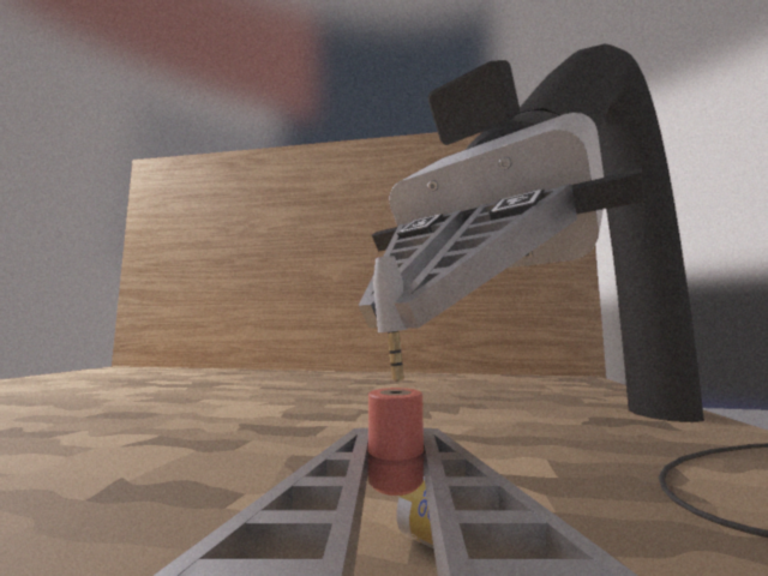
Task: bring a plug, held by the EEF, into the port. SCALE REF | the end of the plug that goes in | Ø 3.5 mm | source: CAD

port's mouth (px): [395, 392]
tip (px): [398, 380]
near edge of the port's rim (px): [395, 393]
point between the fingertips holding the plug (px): [387, 316]
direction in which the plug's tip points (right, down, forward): [0.11, 0.99, -0.10]
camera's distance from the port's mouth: 9.6 cm
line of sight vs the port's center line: 79°
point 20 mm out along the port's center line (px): [395, 320]
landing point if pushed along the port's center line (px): [398, 391]

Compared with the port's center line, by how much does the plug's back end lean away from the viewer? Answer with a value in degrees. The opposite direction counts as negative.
-1

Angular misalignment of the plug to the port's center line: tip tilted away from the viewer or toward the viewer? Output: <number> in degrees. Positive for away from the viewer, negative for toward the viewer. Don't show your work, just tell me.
1
